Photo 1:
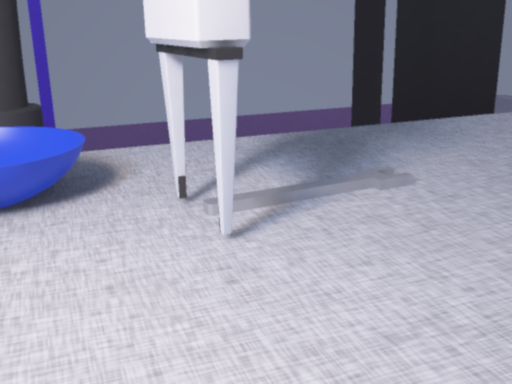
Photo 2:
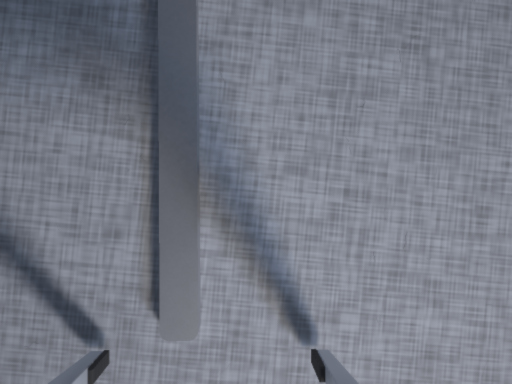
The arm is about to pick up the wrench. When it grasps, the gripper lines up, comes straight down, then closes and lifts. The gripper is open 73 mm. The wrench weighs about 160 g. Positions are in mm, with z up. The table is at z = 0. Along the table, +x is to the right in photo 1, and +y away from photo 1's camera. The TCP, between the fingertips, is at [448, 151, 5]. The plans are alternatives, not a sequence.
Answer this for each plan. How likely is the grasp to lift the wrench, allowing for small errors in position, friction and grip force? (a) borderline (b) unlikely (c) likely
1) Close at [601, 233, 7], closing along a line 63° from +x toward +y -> b
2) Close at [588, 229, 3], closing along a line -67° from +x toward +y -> c
